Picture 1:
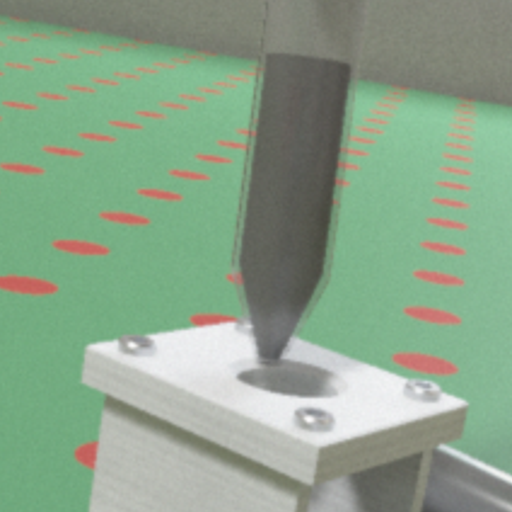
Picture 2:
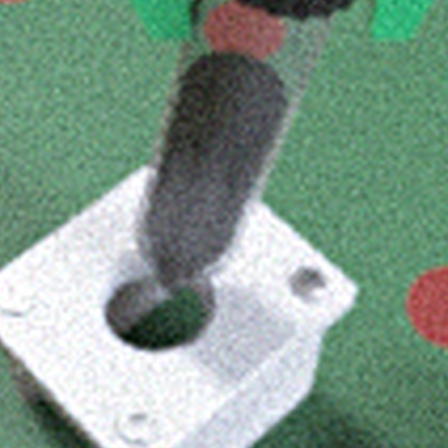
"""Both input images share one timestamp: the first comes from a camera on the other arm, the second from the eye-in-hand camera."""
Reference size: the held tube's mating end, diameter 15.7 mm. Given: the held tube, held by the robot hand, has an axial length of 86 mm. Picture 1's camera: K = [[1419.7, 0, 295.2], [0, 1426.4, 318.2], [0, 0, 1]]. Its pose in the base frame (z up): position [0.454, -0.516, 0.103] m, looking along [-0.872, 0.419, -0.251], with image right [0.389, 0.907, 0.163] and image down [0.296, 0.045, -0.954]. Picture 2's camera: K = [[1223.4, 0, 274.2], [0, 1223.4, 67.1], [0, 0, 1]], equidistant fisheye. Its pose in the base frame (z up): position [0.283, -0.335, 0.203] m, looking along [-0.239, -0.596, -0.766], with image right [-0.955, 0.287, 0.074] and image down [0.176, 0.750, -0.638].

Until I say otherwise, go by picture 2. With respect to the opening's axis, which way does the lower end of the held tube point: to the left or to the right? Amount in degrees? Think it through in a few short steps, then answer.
Lower end at (170, 280)
50 mm back along its center line: (239, 77)
If it were straight, that would be at (173, 73)
The difference has a component of 66.9 px to the right
At about 8.25 px/mm, that's 66.9 / 8.25 = 8.1 mm
Its upper end leans asin(8.1 / 50) = 9° that way, so its lower end points to the left
Answer: Left, 9 degrees
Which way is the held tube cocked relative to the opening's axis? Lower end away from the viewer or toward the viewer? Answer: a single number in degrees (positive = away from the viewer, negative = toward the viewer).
0
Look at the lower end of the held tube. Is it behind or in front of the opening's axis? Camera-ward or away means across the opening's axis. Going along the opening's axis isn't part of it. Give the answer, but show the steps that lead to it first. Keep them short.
Picture 2: lower end at (170, 280), opening at (153, 300)
Picture 1: lower end at (268, 363), opening at (288, 377)
Let g be the gap along the axis, d the offset away from picture 2's camera, and s the offset to the right in picture 2
s ≈ 2.6 mm
In picture 2 it looks 3.2 mm out along the axis: 0.48 g + 0.88 d - 0.01 s = 3.2
In picture 1 it looks 1.6 mm out along the axis: 0.96 g - 0.06 d + 0.28 s = 1.6
Solving: g = 1.1 mm, d = 3.1 mm
Answer: Behind
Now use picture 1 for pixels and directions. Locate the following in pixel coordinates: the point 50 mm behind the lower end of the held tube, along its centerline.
(311, 42)
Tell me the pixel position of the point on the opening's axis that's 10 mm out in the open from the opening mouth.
(299, 315)
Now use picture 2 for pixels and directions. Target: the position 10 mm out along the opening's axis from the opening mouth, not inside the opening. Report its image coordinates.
(153, 268)
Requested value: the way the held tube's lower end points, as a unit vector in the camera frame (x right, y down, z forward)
[-0.23, 0.63, 0.74]
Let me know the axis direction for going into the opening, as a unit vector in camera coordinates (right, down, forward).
[-0.07, 0.64, 0.77]
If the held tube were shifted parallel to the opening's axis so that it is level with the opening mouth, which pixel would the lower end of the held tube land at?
(170, 283)
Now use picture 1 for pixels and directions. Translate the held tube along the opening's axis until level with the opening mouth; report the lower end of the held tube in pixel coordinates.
(267, 369)
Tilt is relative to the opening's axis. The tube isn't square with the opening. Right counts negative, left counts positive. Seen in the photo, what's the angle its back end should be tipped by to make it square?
-2°
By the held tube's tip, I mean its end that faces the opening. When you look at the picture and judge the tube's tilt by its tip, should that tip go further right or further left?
The tip should go further left.
